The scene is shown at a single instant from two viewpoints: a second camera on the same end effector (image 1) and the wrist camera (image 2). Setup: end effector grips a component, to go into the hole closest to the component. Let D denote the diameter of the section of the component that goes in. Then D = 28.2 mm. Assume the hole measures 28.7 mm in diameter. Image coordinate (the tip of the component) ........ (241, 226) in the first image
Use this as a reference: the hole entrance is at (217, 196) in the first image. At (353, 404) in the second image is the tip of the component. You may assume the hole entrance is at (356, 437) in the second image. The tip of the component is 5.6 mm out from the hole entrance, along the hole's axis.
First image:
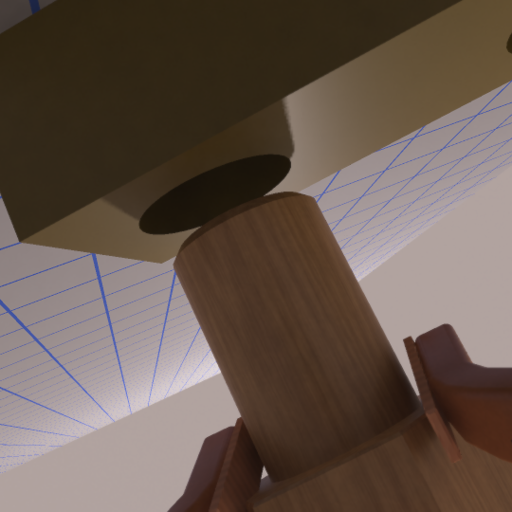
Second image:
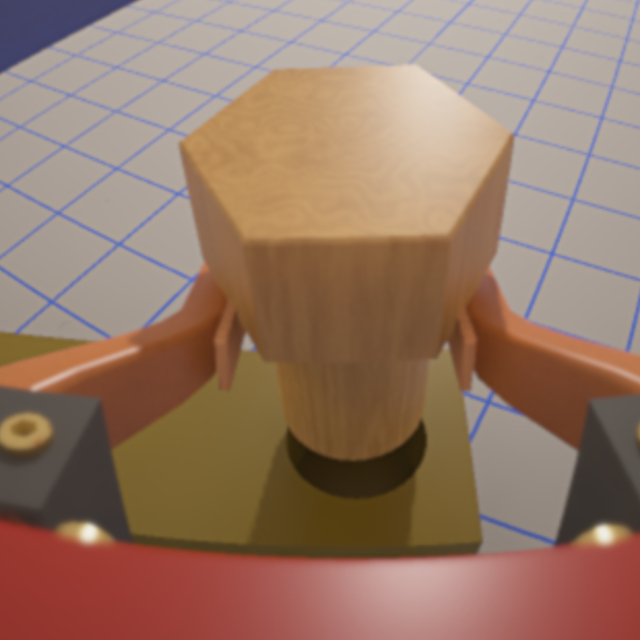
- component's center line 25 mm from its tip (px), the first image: (302, 351)
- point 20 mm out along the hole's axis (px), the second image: (358, 381)
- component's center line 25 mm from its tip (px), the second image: (351, 327)
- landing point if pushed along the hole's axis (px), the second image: (353, 418)
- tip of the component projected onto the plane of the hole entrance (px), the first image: (229, 199)
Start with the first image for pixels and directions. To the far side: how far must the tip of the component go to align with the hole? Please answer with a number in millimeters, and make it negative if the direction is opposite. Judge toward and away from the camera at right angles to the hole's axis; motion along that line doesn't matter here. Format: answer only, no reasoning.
-4
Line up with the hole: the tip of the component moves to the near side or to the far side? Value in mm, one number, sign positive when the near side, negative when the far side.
4
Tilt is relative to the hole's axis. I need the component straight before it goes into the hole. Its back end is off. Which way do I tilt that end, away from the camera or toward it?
Away from the camera.
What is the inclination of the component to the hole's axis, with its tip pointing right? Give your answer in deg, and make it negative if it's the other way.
-1
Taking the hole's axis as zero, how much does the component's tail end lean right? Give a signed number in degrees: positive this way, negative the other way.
1
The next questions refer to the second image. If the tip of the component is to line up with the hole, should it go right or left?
right
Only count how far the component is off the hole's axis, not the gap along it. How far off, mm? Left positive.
1 mm
